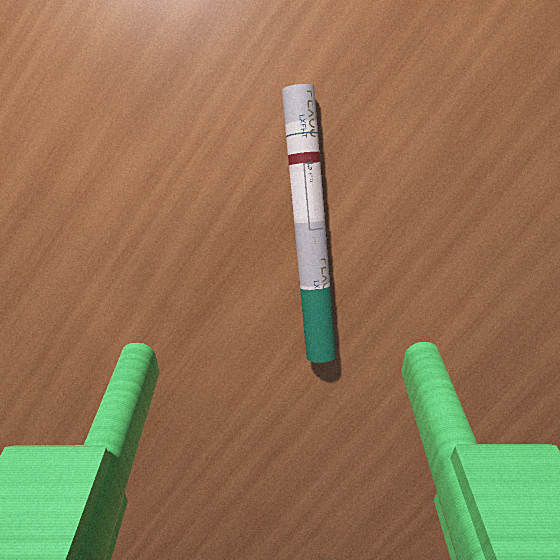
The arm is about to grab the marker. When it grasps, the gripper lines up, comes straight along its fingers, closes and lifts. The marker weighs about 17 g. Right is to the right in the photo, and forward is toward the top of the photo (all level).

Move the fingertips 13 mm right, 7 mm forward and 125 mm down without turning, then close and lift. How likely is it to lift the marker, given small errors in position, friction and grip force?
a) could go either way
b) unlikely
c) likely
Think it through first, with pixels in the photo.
Open fingertips: (247, 259) and (361, 258)
Their height above the table: 9 mm
Way in: clear.
The fingers overlap it by 11 mm from their tips.
Width at the pads: 15 mm
Once gripped, the pads press on it about 5° from head-on.
Weight: about 17 g
Center of mass: (310, 231)
The pads can hold that.
Answer: c
